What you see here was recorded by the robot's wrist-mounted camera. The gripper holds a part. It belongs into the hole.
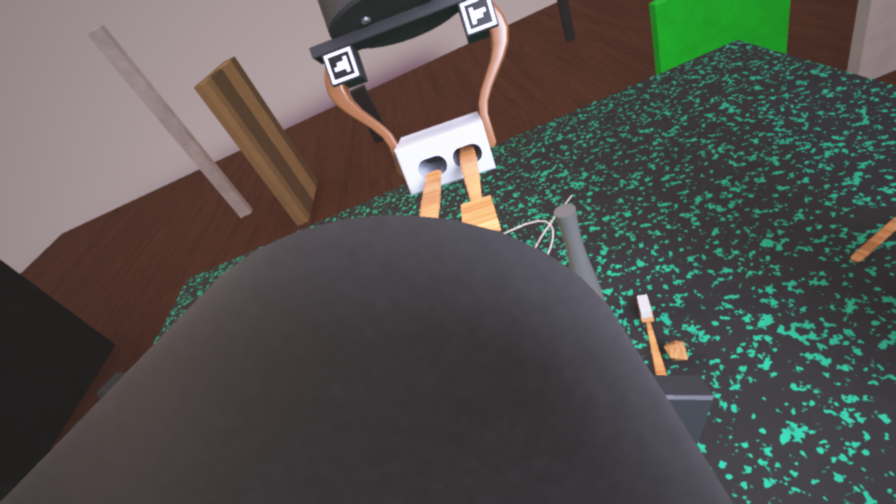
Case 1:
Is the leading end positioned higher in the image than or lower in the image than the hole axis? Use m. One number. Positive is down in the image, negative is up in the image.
0.0029

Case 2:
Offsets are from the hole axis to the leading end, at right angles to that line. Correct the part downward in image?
No

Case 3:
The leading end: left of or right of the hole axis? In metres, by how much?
Right, 0.0007 m

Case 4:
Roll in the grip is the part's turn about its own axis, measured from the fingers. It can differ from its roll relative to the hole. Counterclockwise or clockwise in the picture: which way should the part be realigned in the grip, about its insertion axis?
clockwise

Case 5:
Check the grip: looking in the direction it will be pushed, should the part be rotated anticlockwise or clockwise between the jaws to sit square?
It should be rotated clockwise between the jaws.
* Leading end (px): [433, 172]
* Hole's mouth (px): [432, 167]
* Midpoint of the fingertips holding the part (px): [426, 241]
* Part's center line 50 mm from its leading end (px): [430, 202]
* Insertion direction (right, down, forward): [0.00, -0.41, 0.91]
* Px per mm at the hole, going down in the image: 1.9

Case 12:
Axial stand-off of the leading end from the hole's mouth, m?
Can't tell exactly from nearly end-on: probably 0.0000 to 0.0140 m. A side view would settle it.
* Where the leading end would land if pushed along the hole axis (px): [433, 172]
